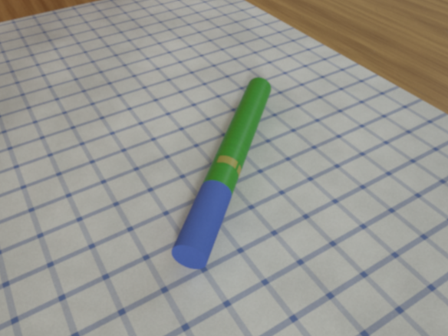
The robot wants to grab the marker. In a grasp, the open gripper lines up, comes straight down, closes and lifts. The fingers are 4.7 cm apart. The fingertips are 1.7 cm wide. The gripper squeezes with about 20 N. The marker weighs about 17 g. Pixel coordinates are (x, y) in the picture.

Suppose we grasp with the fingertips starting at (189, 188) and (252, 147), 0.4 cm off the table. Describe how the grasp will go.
A finger hits the marker on the way in.
